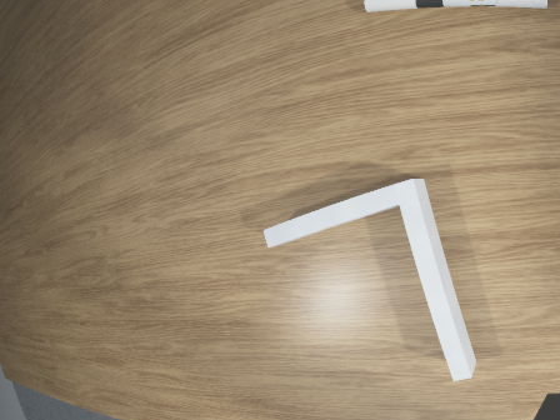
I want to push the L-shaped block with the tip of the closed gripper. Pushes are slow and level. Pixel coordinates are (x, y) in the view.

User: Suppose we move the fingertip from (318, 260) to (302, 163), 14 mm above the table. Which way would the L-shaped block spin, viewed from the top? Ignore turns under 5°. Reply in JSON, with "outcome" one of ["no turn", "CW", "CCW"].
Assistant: {"outcome": "CW"}
